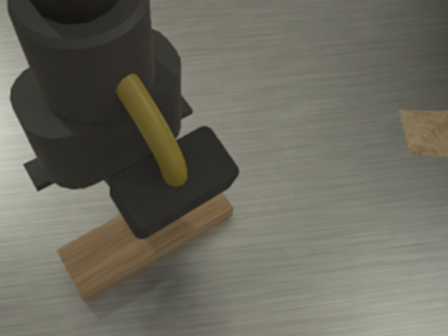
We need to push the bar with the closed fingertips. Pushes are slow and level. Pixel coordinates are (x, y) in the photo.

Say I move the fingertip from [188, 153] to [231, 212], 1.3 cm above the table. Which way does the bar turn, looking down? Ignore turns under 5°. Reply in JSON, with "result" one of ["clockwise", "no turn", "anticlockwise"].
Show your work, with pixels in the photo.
In the photo, it goes mostly down.
The center of mass is at [147, 232].
The push's line passes right of the center of mass.
Pushing down, right of the center of mass, turns it clockwise.
Answer: {"result": "clockwise"}
